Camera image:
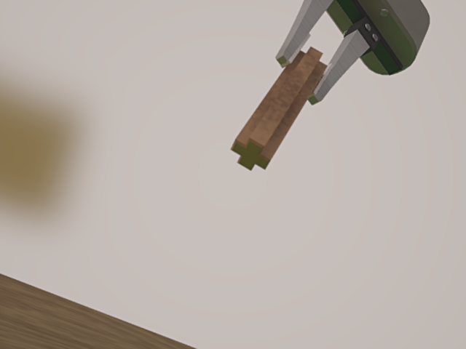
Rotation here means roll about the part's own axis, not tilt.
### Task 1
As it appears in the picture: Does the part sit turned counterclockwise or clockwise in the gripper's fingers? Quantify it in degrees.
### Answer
Counterclockwise, 27°
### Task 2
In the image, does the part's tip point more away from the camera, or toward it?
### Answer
Toward
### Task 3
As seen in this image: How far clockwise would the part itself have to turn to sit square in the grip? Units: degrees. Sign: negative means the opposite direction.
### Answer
+27
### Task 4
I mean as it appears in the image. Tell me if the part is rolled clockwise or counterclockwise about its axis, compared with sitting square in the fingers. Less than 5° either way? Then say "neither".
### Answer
Counterclockwise
